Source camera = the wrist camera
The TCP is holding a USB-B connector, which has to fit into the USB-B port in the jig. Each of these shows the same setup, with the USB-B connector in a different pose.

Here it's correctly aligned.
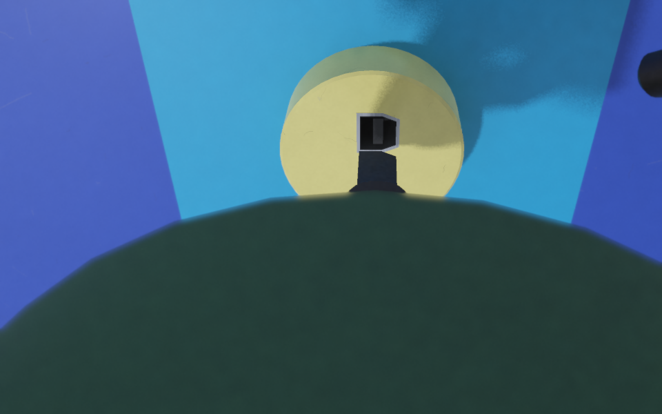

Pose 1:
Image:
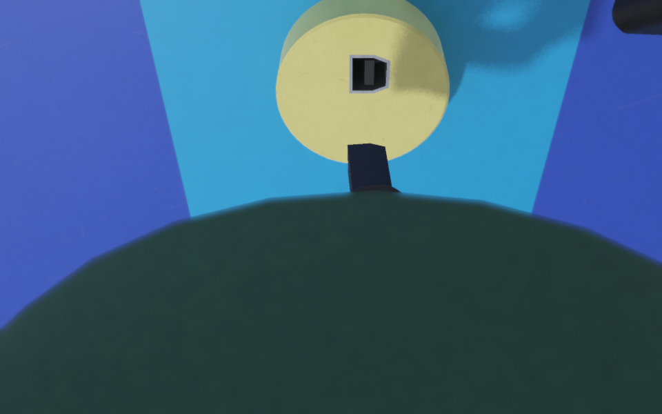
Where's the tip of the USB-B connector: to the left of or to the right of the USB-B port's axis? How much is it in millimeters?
left, 1 mm
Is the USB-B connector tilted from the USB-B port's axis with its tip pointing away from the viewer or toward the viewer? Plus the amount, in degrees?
toward, 9°
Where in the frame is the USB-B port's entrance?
[369, 74]
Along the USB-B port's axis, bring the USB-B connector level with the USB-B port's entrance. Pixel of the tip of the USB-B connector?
[363, 80]
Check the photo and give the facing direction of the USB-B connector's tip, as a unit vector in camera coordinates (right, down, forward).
[-0.06, -0.77, 0.64]

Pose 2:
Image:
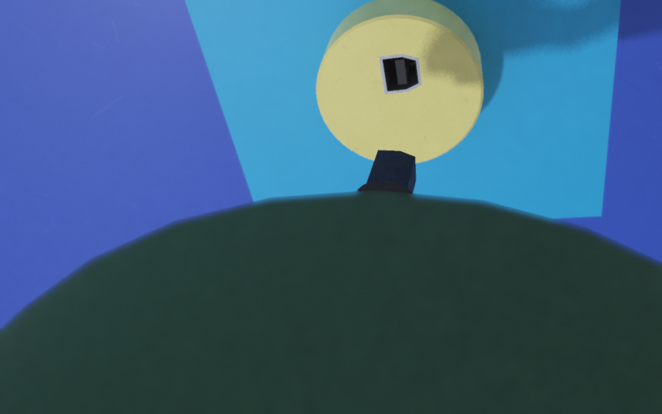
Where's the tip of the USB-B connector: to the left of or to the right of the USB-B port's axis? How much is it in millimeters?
right, 2 mm
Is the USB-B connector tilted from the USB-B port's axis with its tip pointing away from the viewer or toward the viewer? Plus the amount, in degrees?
toward, 1°
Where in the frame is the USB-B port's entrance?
[400, 73]
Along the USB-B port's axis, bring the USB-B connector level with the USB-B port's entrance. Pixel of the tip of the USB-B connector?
[406, 85]
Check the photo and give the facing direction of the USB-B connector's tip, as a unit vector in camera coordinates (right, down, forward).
[0.25, -0.62, 0.74]

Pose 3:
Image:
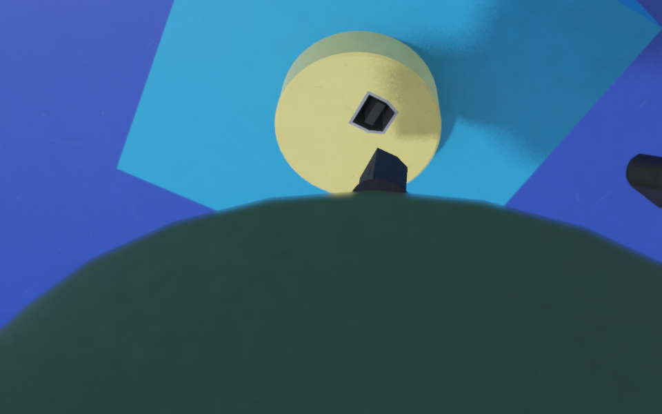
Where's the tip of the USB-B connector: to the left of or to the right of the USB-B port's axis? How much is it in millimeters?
right, 2 mm
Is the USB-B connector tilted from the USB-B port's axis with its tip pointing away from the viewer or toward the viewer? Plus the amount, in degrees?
away, 2°
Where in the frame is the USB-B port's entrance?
[374, 115]
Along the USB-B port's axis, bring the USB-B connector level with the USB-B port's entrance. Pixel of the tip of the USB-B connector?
[384, 101]
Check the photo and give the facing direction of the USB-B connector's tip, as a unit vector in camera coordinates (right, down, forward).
[0.14, -0.58, 0.80]

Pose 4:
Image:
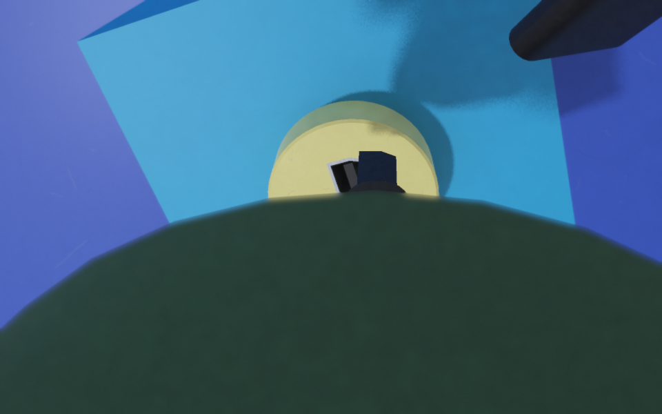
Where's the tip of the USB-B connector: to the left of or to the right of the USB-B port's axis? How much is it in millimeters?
right, 6 mm
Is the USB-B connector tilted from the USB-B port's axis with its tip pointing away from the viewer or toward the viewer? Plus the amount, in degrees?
toward, 9°
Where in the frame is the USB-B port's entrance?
[351, 177]
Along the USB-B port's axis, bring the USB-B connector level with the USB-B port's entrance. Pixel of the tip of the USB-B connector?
[375, 133]
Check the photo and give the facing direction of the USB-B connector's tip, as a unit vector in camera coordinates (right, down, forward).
[0.07, -0.61, 0.79]

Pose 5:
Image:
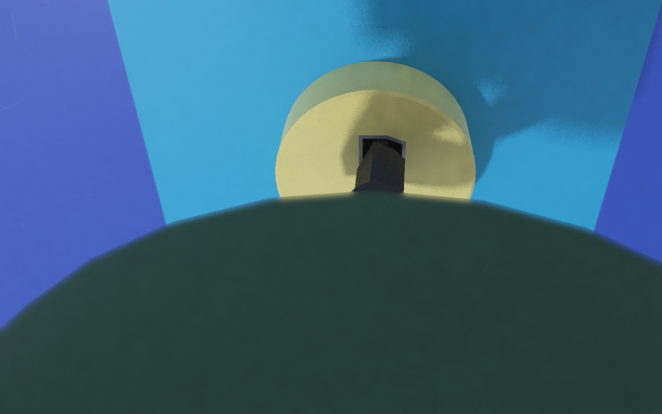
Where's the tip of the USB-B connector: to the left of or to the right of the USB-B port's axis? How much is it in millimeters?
0 mm
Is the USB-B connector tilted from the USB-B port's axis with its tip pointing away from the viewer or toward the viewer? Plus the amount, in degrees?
toward, 7°
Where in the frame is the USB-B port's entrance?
[382, 156]
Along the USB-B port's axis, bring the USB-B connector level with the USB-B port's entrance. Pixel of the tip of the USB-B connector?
[382, 157]
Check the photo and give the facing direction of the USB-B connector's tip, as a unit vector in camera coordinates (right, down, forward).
[0.11, -0.71, 0.70]

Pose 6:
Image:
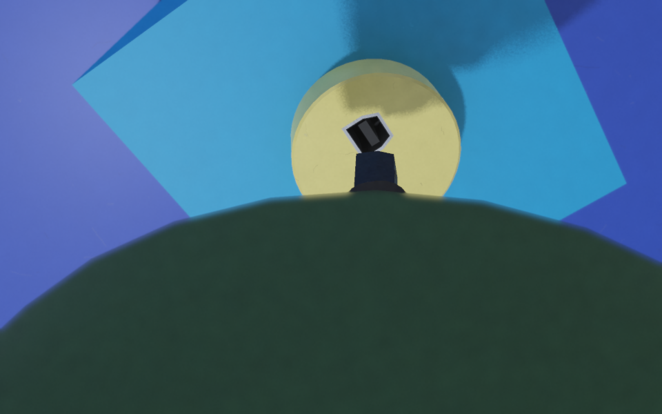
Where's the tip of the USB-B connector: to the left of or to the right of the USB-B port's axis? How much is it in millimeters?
left, 1 mm
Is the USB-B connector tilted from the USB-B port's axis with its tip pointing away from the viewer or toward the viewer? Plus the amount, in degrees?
toward, 7°
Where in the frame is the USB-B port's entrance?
[369, 134]
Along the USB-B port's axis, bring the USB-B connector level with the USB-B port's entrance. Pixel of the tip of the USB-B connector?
[363, 126]
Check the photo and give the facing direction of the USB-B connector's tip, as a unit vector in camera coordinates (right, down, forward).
[0.07, -0.61, 0.79]

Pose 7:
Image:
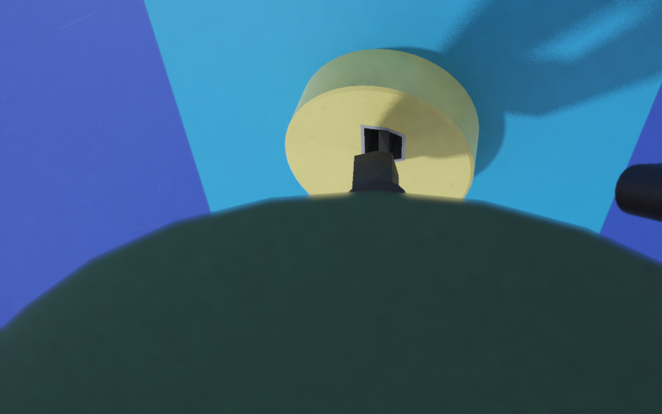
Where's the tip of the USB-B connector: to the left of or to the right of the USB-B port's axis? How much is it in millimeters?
0 mm
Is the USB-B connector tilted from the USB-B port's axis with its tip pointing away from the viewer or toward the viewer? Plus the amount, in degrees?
away, 12°
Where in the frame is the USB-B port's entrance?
[383, 145]
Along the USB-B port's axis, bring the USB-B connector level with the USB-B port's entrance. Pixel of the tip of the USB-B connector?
[383, 145]
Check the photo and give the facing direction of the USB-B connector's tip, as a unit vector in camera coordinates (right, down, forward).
[0.07, -0.61, 0.79]
